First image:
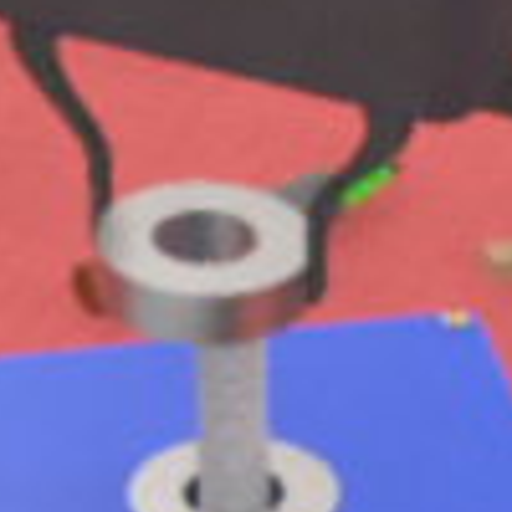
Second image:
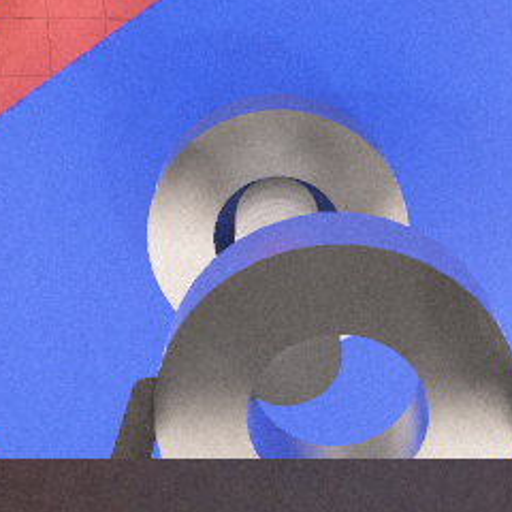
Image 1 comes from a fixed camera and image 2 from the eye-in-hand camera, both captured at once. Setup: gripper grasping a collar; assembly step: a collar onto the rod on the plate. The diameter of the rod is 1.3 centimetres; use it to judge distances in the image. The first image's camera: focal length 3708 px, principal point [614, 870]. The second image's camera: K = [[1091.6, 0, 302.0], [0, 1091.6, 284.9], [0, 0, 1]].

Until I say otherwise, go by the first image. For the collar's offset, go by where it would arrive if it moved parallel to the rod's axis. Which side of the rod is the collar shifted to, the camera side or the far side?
The far side, 3.8 mm.

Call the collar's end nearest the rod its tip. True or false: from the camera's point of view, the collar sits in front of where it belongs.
False

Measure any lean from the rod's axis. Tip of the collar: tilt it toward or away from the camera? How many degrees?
Toward, 2°

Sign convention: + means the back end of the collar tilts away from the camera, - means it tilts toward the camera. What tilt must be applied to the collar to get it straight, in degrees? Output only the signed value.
+2

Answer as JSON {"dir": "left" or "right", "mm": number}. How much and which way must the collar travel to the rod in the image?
{"dir": "right", "mm": 4.3}

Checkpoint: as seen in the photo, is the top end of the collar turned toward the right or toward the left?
right
